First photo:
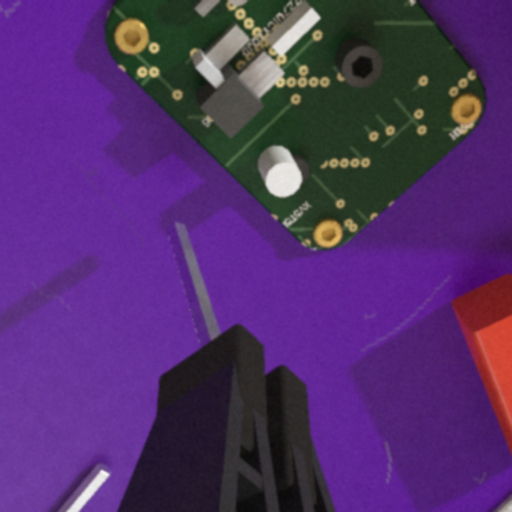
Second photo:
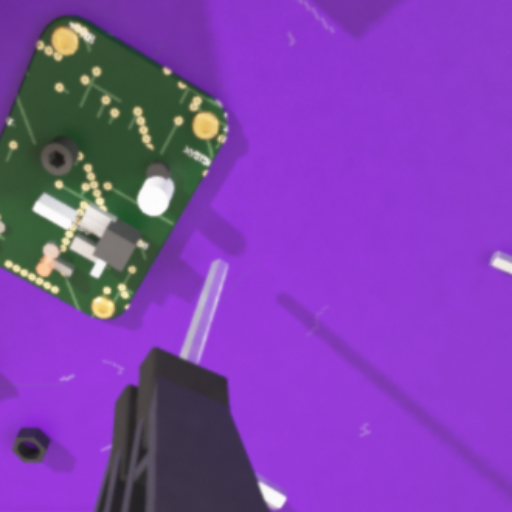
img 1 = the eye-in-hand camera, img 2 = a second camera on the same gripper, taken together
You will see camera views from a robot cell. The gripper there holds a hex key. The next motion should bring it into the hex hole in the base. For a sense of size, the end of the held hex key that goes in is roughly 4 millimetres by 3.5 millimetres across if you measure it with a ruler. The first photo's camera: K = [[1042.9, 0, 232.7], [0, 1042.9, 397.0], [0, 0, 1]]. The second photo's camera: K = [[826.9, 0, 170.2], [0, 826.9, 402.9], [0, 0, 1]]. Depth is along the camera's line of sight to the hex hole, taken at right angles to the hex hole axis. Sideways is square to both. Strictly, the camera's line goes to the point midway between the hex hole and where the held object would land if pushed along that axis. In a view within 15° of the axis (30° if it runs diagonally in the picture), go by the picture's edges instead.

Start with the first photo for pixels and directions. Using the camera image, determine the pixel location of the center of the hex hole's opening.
(362, 67)
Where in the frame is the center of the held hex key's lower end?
(176, 230)
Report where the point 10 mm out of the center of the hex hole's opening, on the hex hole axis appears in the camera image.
(377, 84)
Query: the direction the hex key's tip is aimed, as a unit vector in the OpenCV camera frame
[-0.17, -0.54, 0.83]
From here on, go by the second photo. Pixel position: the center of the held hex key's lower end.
(219, 266)
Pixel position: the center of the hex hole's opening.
(56, 159)
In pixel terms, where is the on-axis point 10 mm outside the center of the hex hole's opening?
(43, 174)
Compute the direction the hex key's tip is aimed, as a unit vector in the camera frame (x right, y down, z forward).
[0.19, -0.56, 0.81]
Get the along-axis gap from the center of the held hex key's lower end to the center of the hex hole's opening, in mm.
1.1 mm
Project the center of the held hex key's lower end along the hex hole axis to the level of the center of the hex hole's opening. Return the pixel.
(220, 264)
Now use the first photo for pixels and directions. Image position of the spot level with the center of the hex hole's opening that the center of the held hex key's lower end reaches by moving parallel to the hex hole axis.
(176, 228)
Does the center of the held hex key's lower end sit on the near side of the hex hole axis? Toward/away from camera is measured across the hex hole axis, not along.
No
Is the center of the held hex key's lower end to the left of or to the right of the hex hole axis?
Left
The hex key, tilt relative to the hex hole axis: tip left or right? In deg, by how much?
Left, 1 degree
